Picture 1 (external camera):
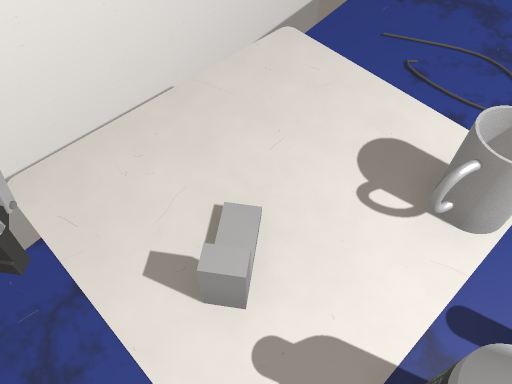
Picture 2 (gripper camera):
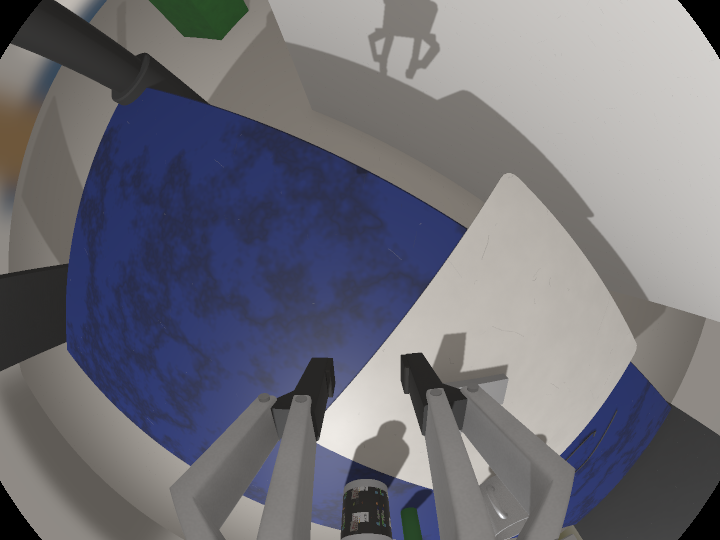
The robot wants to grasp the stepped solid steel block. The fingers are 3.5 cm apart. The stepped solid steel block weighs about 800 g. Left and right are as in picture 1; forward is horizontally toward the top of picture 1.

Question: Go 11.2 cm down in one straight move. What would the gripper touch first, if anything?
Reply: Nothing
